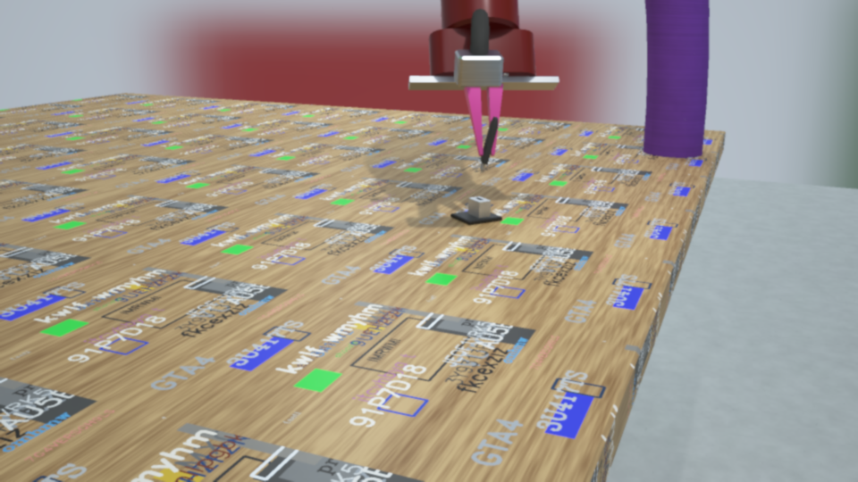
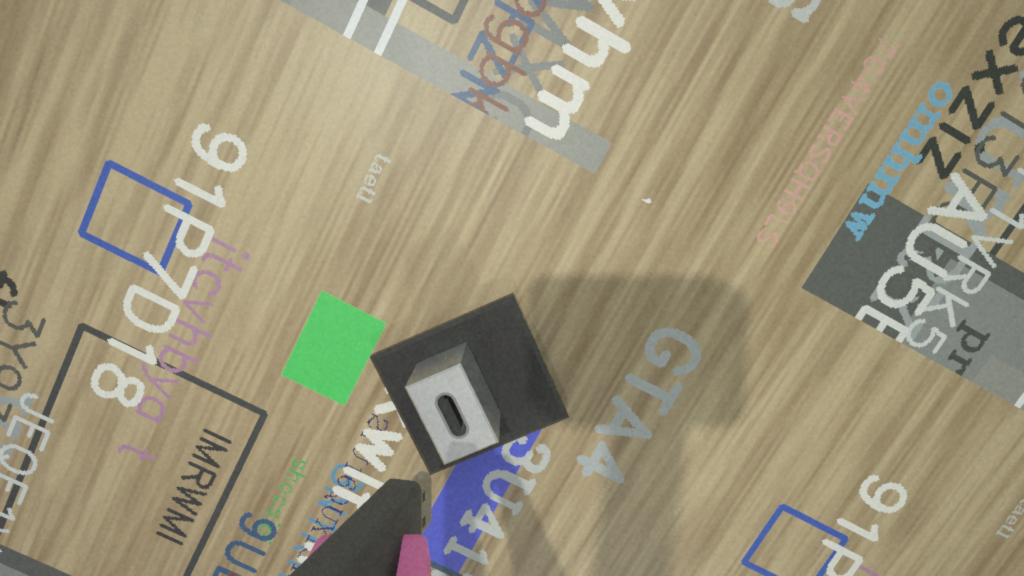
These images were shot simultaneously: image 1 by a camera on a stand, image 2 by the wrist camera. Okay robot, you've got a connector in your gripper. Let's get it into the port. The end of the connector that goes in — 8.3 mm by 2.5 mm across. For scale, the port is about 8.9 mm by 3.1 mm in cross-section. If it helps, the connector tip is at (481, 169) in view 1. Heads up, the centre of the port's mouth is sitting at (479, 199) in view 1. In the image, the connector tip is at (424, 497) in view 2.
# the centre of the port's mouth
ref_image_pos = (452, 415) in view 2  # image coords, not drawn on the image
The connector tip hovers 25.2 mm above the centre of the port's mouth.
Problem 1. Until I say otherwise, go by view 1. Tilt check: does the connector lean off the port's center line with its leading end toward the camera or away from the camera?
away

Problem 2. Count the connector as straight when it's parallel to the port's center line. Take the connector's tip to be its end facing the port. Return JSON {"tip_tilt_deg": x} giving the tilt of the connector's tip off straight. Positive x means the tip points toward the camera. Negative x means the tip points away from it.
{"tip_tilt_deg": -4}

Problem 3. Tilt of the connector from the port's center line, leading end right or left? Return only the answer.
left

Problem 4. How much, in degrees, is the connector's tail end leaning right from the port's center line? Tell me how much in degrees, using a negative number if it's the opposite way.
13

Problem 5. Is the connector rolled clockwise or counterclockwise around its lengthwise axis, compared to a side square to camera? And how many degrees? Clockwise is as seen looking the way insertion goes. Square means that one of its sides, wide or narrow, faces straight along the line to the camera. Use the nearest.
Can't tell exactly from this view: somewhere between 2° clockwise and 46° counterclockwise. I'd look again from closer, or from another side.

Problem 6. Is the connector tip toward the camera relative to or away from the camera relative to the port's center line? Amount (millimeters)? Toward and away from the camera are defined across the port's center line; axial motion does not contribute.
away, 1.7 mm

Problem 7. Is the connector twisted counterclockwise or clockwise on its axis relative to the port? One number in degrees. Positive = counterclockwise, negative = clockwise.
-24
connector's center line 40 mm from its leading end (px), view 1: (494, 125)
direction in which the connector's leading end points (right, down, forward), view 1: [-0.23, 0.90, 0.36]
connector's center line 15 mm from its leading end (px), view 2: (377, 554)
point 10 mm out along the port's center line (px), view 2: (445, 440)
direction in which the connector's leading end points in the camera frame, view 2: [0.21, -0.07, 0.97]
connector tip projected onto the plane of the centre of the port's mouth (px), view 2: (444, 423)
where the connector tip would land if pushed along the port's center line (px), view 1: (480, 198)

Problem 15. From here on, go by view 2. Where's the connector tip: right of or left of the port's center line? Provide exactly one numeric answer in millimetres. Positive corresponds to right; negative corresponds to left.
-1.0

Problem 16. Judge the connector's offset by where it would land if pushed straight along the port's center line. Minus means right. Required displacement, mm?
-1.0 mm
